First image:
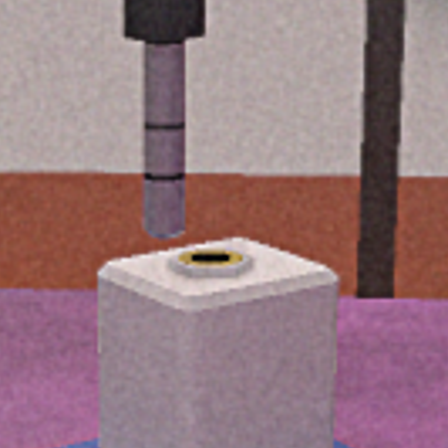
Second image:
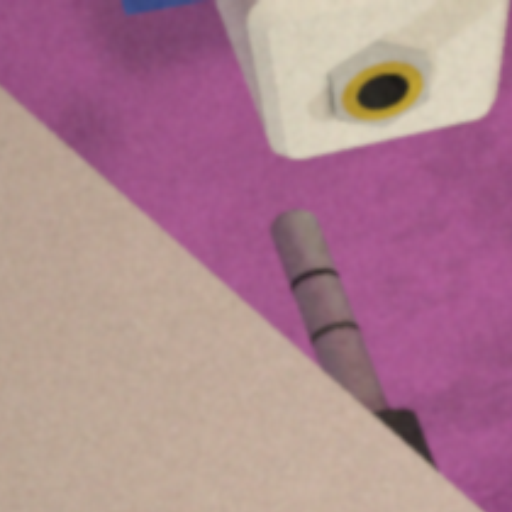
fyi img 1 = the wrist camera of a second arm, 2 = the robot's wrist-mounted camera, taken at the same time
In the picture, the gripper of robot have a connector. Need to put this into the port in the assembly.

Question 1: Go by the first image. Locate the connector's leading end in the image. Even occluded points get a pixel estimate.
x=164, y=235

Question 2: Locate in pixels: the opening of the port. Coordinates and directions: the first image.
x=210, y=258

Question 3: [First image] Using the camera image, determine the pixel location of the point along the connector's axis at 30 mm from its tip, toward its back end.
x=163, y=35

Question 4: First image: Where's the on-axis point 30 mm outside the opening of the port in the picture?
x=211, y=72

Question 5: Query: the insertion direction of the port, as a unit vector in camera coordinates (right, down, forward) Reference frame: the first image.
[0.03, 0.95, 0.32]

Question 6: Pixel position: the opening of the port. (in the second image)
x=382, y=91

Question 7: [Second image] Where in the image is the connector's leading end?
x=291, y=219

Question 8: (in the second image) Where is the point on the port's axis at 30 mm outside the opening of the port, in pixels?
x=468, y=306

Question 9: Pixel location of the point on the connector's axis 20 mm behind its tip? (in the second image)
x=343, y=358

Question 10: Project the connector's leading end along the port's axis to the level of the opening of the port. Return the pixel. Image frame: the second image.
x=270, y=164

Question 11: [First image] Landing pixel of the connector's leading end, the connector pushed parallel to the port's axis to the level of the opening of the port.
x=164, y=286

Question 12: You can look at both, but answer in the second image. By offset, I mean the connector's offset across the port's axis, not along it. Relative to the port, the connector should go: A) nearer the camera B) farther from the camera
A

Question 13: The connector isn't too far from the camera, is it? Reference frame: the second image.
Yes, it is.

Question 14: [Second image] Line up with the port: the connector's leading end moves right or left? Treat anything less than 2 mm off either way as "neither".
Right

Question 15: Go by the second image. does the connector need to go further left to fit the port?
no
